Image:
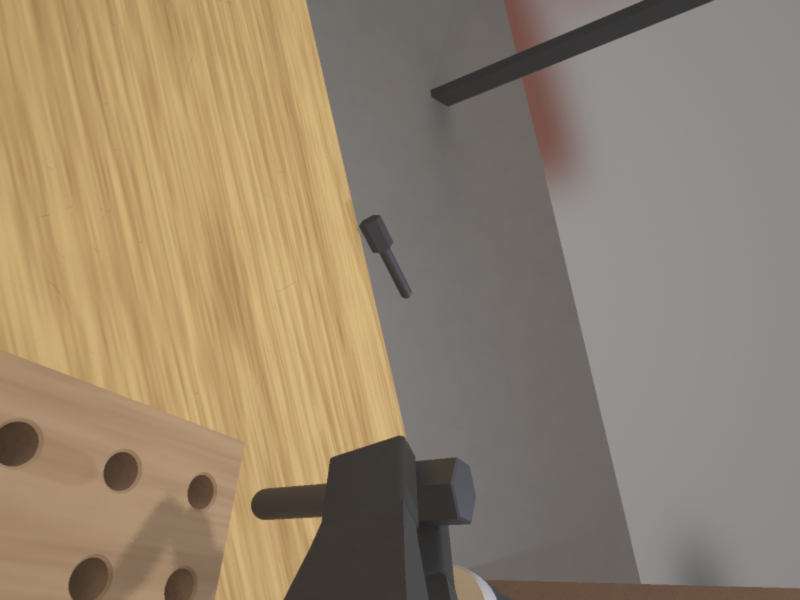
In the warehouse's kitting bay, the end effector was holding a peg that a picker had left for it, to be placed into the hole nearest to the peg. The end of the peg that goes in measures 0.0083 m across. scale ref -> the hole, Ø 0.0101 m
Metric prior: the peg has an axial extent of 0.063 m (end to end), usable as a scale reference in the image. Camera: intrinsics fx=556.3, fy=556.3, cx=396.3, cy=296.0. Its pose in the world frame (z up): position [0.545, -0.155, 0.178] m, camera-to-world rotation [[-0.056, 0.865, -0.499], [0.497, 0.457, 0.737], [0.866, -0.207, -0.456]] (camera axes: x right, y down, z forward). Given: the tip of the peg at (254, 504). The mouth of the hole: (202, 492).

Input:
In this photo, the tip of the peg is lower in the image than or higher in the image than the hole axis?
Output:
Lower

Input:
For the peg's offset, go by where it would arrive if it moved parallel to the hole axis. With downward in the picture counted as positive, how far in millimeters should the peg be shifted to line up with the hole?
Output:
-4 mm

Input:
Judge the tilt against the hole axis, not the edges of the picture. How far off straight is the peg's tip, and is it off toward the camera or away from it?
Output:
3°, toward the camera

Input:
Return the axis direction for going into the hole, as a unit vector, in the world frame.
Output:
[0.00, 0.00, -1.00]

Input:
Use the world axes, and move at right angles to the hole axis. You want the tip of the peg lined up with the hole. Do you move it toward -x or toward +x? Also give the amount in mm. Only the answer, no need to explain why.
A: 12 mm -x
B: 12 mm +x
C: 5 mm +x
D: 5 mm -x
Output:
D

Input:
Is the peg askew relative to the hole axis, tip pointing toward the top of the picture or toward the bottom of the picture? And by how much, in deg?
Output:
1° down

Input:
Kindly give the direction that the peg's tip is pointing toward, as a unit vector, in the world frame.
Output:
[0.03, -0.05, -1.00]

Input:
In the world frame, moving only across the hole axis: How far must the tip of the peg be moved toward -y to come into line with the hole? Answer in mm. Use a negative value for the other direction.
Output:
-1

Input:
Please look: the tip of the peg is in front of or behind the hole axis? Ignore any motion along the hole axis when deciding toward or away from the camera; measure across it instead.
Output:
In front

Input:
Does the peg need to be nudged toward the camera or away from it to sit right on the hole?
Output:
Away from it

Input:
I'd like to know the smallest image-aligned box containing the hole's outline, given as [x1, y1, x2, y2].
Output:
[189, 474, 215, 509]

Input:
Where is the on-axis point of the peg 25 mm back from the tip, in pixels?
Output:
(329, 499)

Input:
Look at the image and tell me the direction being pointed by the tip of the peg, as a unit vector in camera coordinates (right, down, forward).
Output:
[-0.89, 0.21, 0.41]

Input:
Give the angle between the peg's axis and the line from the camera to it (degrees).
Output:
50

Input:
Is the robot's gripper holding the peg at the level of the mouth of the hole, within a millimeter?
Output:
No

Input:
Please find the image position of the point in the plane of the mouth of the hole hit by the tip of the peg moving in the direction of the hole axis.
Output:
(197, 507)
